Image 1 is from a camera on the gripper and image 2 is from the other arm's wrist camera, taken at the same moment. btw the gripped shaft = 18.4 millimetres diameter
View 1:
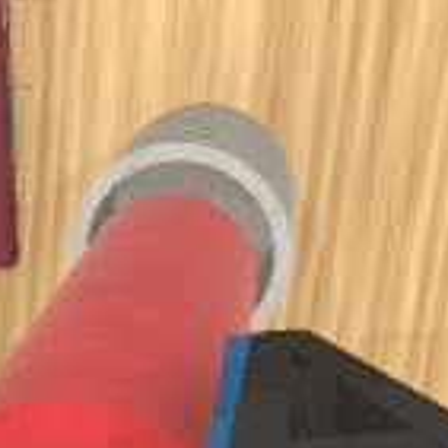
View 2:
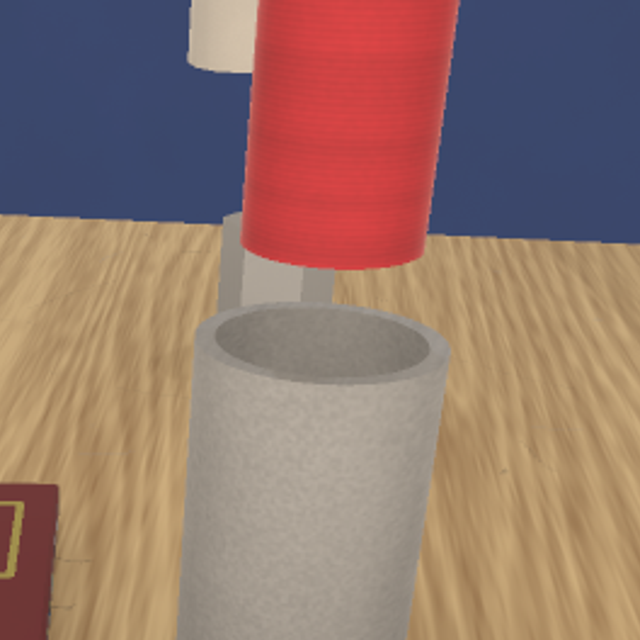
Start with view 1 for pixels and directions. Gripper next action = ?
It's lined up and straight, so push it straight in.
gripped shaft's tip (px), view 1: (172, 275)
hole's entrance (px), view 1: (180, 253)
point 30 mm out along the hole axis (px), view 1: (151, 327)
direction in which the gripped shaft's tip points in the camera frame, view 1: [0.01, -0.22, 0.98]
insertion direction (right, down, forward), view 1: [0.01, -0.22, 0.98]
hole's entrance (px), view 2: (320, 340)
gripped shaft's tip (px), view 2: (331, 243)
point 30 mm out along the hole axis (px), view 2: (353, 34)
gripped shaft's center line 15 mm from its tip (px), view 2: (347, 88)
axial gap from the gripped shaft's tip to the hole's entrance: 10.1 mm
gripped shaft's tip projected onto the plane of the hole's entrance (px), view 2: (320, 340)
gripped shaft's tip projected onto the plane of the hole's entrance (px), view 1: (180, 253)
